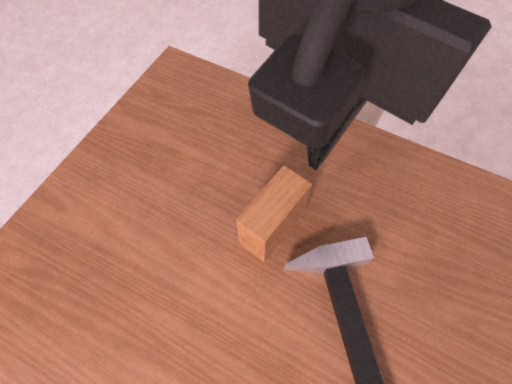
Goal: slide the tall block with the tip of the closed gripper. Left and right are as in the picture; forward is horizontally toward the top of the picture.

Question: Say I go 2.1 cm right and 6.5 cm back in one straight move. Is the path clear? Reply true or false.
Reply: true
